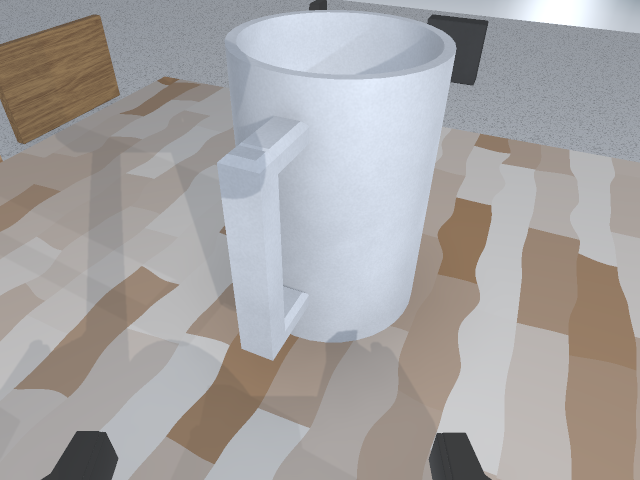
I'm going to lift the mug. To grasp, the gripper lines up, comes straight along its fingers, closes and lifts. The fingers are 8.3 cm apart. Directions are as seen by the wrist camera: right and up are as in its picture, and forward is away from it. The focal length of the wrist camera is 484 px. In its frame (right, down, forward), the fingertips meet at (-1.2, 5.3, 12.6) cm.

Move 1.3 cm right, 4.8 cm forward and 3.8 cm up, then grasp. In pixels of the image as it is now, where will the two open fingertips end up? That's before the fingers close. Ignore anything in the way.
(207, 281) and (437, 283)

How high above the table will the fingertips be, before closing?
3.0 cm

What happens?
It's held firmly, and lifts cleanly.
